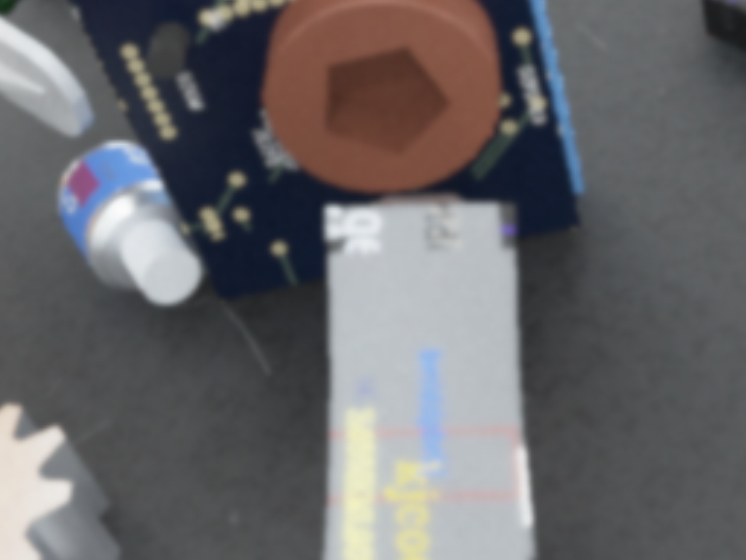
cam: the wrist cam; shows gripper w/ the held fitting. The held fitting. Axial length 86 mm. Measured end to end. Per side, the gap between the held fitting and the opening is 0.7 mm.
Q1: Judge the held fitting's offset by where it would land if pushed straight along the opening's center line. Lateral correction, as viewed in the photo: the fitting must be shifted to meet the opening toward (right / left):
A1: Left
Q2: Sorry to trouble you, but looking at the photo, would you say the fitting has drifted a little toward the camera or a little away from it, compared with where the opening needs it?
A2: away
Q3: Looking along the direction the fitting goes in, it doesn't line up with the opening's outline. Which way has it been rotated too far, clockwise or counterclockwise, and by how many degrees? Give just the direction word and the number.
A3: clockwise 13.3
